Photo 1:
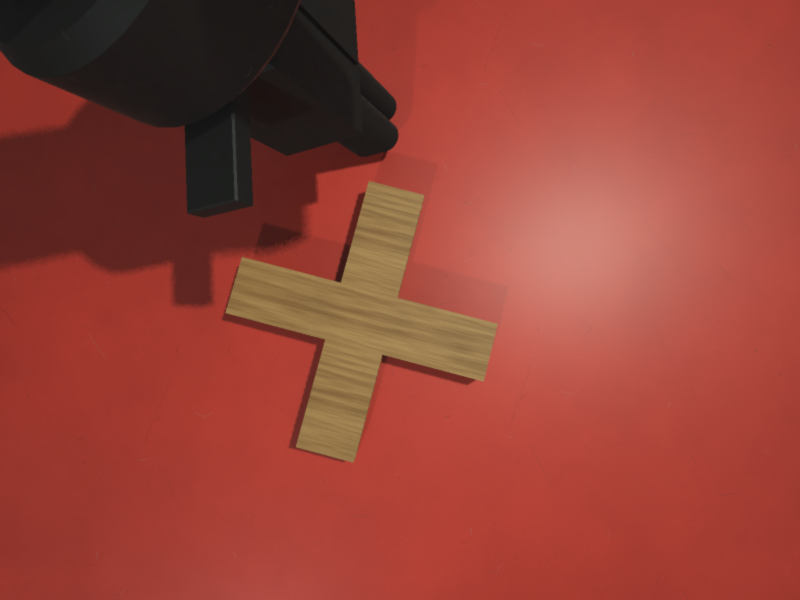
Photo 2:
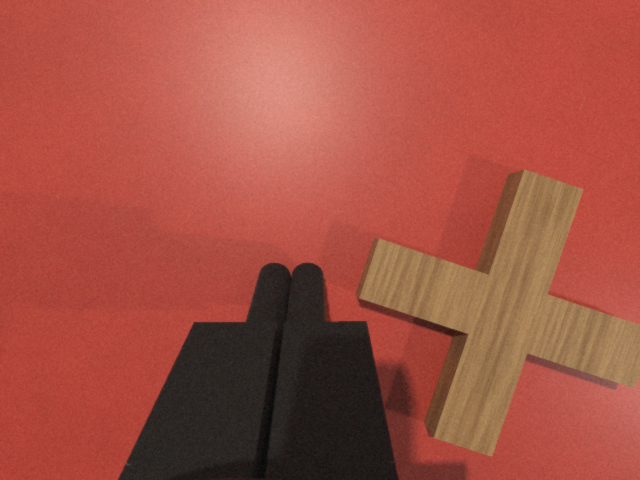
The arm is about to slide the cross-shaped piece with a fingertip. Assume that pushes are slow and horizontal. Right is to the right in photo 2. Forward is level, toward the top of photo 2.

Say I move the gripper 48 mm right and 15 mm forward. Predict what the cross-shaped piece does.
It slides, and turns clockwise by about 15° (seen from above).

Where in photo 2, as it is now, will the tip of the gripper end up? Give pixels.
(411, 246)

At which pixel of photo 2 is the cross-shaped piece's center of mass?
(500, 310)

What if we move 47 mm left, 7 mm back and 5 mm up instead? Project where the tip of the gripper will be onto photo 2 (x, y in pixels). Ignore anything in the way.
(170, 303)

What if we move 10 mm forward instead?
(292, 259)

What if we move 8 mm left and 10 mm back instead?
(271, 309)

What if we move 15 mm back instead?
(292, 321)

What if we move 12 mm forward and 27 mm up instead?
(286, 259)
